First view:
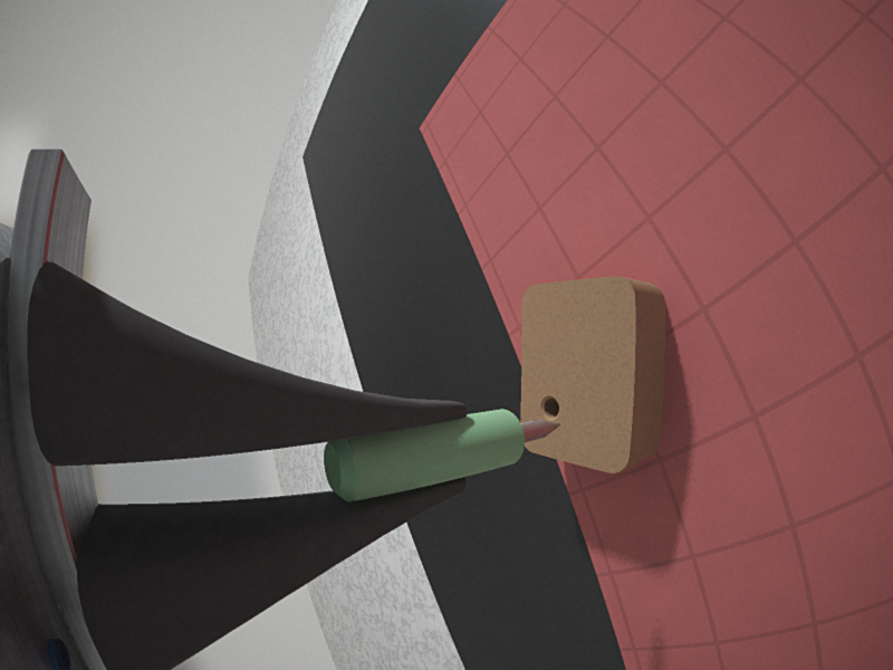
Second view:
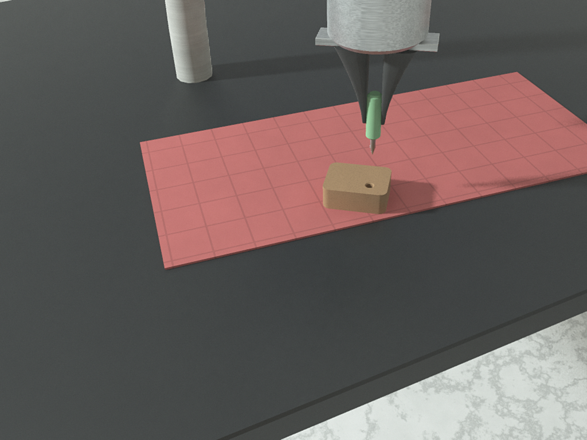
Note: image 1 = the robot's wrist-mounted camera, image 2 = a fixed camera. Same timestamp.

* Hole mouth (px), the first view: [549, 408]
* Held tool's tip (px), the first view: [559, 424]
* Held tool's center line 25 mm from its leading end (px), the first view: [486, 440]
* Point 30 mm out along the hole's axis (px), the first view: [480, 421]
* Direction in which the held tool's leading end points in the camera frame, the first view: [0.82, 0.00, 0.57]
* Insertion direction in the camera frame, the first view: [0.81, 0.00, 0.58]
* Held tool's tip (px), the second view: [372, 154]
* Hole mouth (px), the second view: [369, 185]
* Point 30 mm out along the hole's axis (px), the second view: [370, 156]
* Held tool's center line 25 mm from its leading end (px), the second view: [373, 130]
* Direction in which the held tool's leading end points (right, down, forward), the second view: [0.05, 0.77, 0.64]
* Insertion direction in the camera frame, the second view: [0.04, 0.77, 0.63]
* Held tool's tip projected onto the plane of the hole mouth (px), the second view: [371, 172]
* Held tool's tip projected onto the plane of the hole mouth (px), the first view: [600, 413]

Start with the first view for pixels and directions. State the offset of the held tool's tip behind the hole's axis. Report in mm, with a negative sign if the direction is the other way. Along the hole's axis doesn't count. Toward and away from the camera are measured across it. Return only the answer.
-19.2

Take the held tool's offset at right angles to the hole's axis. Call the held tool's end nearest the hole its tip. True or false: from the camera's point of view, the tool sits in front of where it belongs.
True

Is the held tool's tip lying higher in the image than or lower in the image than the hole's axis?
Lower

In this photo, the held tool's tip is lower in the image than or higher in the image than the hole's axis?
Lower

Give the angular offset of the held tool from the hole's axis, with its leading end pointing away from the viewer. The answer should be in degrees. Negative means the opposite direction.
-1

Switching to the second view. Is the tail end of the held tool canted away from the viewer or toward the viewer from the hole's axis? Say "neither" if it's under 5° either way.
neither
